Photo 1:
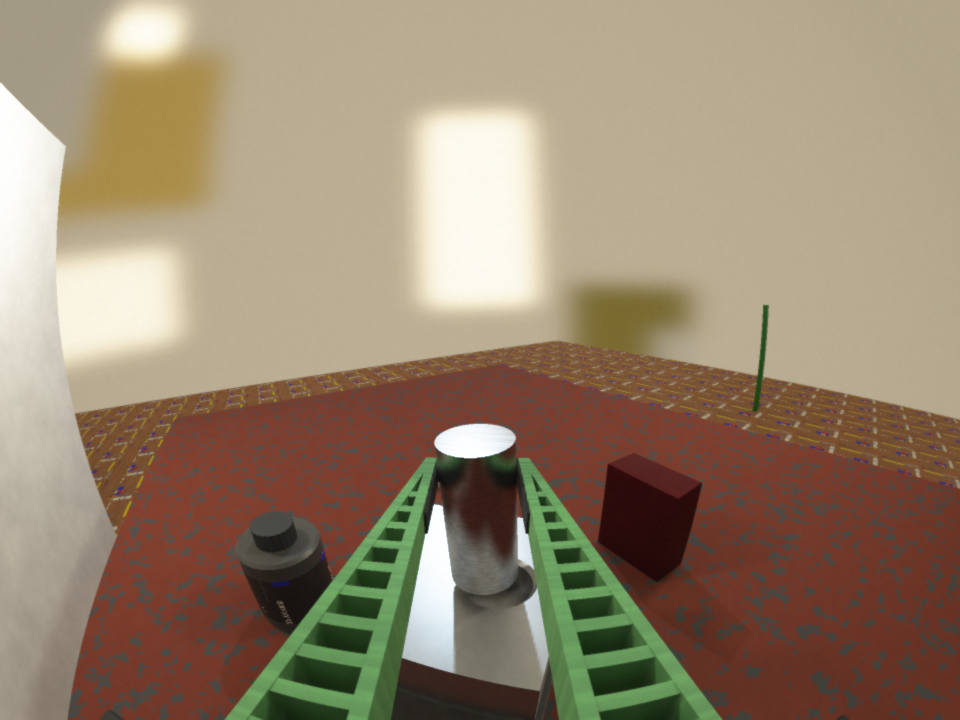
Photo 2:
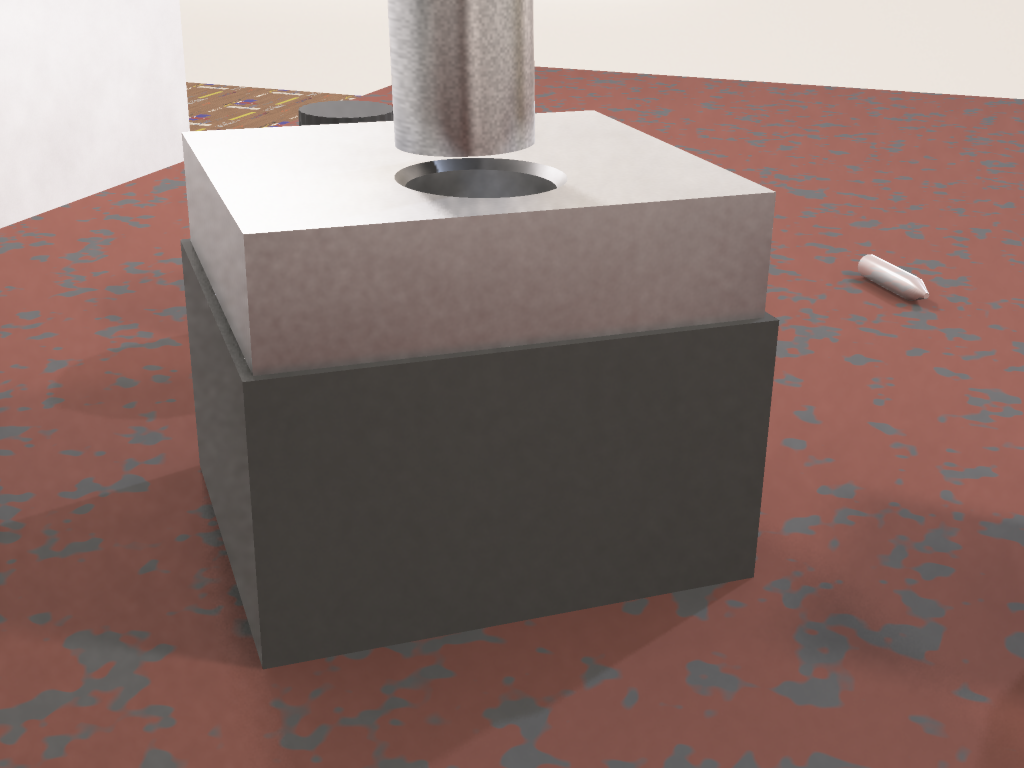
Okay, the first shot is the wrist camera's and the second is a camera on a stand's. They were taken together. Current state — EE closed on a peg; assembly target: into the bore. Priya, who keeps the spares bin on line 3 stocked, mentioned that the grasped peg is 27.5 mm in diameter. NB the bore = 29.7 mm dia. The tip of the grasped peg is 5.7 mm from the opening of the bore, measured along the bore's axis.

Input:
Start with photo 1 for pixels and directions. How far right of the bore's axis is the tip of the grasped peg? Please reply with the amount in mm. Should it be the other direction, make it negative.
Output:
-5.5
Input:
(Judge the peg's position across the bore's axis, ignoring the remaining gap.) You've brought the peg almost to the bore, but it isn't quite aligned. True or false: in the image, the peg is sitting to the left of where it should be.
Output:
True
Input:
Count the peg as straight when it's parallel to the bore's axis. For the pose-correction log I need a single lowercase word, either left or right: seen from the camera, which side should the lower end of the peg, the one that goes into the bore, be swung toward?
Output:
left
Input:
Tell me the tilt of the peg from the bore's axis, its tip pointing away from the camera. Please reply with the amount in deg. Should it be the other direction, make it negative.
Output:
1
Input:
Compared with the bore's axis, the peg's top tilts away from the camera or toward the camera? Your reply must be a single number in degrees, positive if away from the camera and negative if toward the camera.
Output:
-1
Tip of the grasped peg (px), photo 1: (484, 571)
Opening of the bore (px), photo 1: (498, 580)
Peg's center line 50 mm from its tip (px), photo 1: (477, 468)
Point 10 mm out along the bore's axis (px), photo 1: (498, 563)
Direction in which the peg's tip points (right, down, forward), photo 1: [0.06, 0.97, 0.22]
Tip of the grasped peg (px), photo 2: (465, 142)
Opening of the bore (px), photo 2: (481, 176)
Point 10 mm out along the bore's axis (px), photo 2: (481, 125)
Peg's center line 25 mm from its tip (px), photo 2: (460, 10)
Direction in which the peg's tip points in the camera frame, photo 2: [0.02, 0.93, 0.37]
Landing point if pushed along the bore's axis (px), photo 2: (465, 171)
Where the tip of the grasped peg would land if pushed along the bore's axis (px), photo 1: (485, 580)
